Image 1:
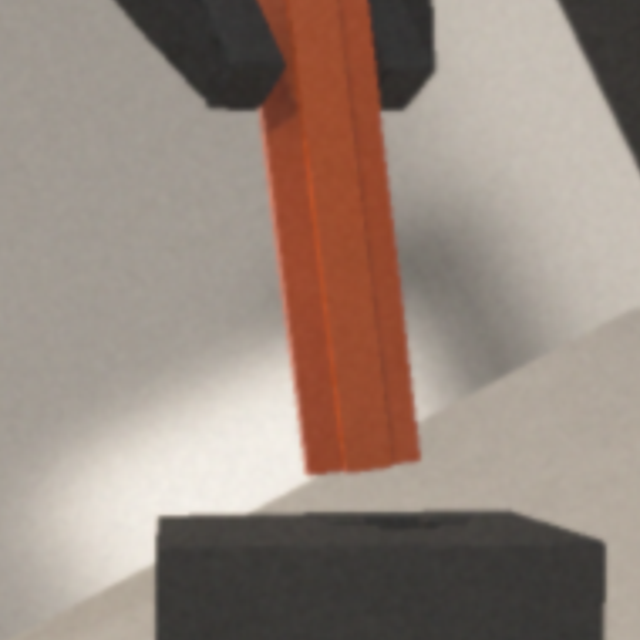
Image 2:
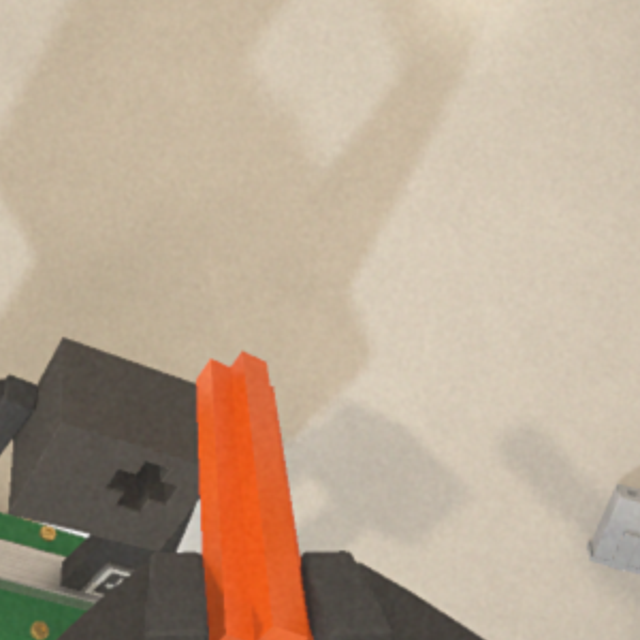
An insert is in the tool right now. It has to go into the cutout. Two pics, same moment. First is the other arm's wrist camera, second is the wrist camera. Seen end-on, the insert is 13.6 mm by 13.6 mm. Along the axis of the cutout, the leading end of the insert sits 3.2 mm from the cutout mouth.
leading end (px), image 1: (361, 467)
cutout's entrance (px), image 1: (402, 521)
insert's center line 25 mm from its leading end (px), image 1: (336, 258)
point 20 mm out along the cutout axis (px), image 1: (402, 304)
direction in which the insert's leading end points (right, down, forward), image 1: [0.13, 0.99, 0.09]
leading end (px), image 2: (235, 382)
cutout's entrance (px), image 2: (143, 488)
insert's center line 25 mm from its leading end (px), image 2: (244, 475)
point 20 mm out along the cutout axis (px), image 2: (150, 564)
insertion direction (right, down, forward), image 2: [-0.13, -0.64, 0.76]
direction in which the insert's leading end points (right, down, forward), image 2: [-0.02, -0.60, 0.80]
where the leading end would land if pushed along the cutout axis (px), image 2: (232, 372)
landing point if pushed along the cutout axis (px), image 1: (361, 494)

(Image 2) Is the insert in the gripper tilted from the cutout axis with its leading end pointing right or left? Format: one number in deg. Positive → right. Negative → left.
6

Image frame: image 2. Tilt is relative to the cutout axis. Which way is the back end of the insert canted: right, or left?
It's canted left.

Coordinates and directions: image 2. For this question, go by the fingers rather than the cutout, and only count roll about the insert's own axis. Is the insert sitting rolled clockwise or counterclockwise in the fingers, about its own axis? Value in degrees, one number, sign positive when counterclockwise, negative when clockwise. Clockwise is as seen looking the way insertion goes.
-29

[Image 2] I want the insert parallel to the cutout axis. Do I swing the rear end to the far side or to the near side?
far side

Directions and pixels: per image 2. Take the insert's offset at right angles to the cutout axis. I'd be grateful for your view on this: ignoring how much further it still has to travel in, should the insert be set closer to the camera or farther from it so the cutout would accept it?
farther

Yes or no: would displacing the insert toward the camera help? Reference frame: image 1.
Yes

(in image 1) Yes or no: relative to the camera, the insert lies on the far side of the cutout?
Yes
